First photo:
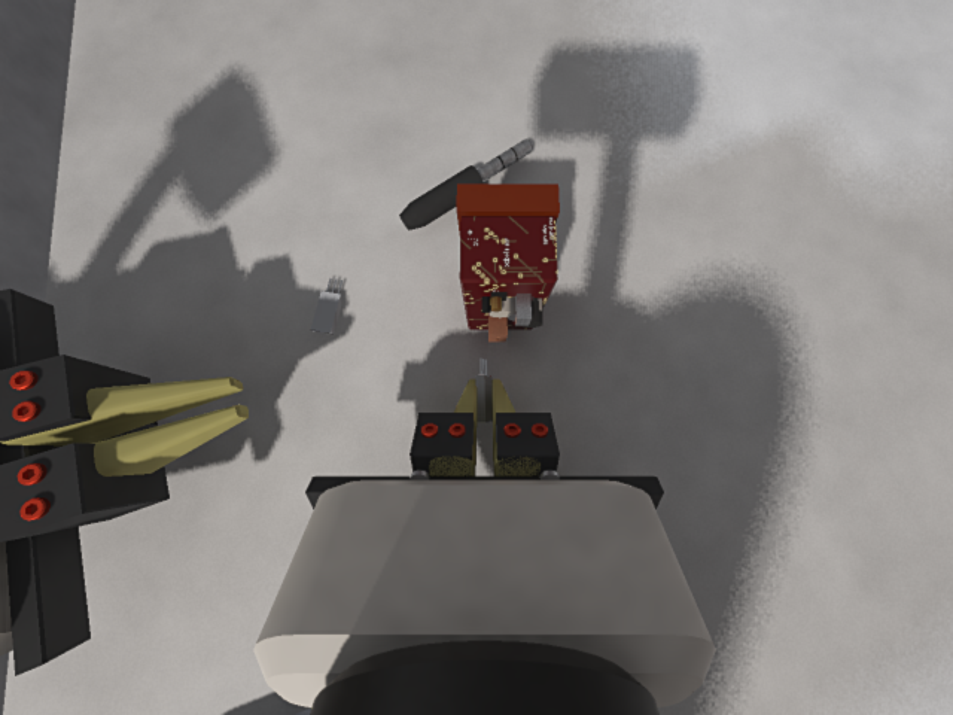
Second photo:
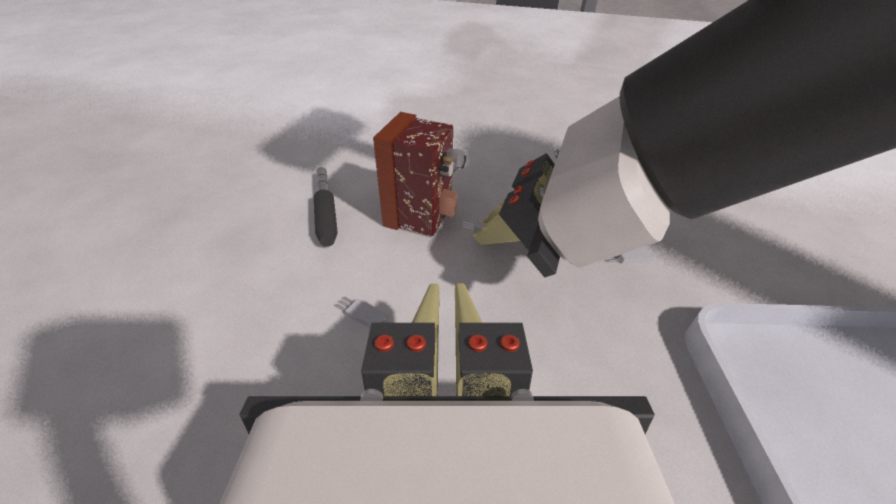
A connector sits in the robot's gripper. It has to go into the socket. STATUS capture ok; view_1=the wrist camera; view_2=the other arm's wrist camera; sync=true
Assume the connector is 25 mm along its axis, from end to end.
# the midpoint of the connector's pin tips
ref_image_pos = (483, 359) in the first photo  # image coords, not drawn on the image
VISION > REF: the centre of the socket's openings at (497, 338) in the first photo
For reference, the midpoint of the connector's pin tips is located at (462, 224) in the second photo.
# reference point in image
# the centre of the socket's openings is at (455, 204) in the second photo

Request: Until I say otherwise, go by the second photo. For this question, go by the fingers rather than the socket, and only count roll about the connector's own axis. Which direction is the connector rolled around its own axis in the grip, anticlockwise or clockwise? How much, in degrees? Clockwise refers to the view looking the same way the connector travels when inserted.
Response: Can't tell exactly from this view: probably between 4.0° clockwise and 27.0° anticlockwise. A closer look or another angle would help.
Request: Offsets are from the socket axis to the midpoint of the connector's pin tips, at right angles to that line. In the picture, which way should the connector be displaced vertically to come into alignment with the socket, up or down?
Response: Up
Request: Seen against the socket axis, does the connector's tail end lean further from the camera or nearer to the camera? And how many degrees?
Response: 2.6° further
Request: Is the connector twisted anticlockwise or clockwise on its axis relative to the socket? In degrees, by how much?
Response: Unclear from this view: probably between 5.0° anticlockwise and 35.0° anticlockwise. A closer look or another angle would help.
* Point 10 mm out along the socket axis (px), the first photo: (497, 364)
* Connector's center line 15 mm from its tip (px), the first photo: (484, 396)
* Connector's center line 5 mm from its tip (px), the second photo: (471, 226)
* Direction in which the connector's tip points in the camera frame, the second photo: [-0.95, -0.26, 0.19]
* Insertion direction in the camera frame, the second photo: [-0.94, -0.26, 0.24]
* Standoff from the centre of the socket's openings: 6.6 mm
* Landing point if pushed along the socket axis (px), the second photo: (451, 221)
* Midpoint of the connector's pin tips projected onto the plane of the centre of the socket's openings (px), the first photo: (483, 343)
